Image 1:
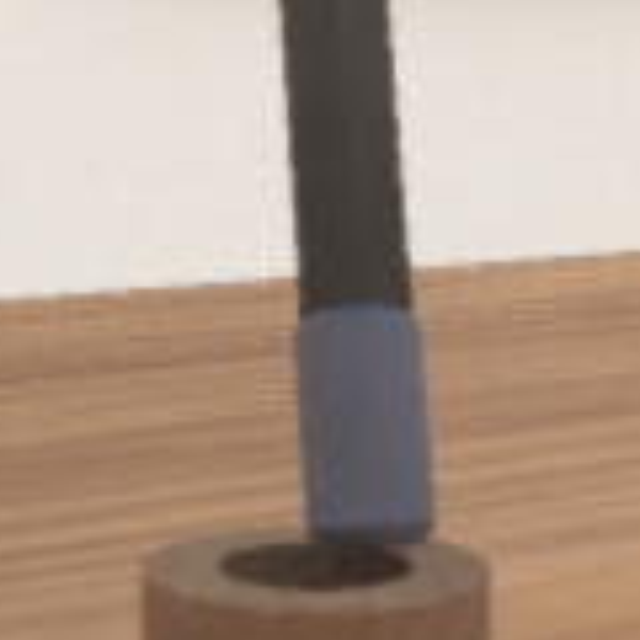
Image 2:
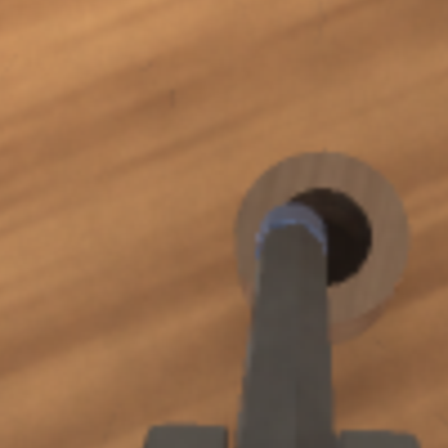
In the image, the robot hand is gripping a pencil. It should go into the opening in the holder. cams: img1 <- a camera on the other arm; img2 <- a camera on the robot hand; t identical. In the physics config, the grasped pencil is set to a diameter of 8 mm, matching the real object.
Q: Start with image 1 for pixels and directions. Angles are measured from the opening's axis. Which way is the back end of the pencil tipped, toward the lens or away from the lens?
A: Away from the lens

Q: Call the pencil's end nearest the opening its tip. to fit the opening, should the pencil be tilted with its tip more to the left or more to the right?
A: left

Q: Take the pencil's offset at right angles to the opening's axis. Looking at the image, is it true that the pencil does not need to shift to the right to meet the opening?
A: Yes

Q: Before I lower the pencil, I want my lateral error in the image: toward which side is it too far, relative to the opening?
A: The right.

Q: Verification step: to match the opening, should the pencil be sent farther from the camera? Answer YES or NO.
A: NO
